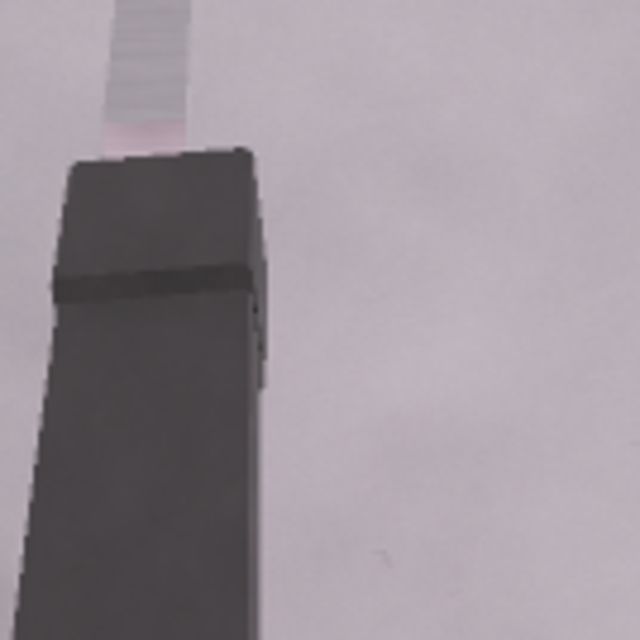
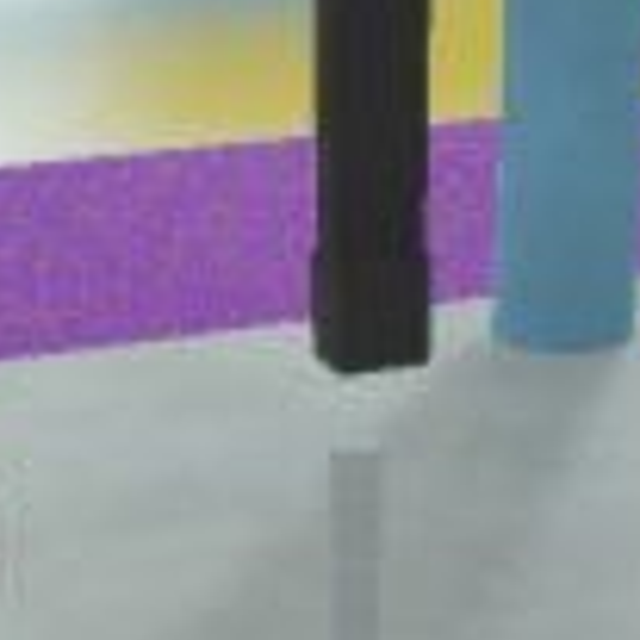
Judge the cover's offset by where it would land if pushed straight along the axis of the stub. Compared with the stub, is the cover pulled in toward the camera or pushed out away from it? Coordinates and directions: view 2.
Pushed out

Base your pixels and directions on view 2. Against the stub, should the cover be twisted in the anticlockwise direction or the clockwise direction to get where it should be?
clockwise

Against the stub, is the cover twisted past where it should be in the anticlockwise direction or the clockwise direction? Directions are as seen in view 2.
anticlockwise

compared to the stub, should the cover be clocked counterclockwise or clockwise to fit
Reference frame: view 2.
clockwise

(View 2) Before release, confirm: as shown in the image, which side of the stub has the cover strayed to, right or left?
Right

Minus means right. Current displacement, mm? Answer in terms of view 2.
-1.4 mm
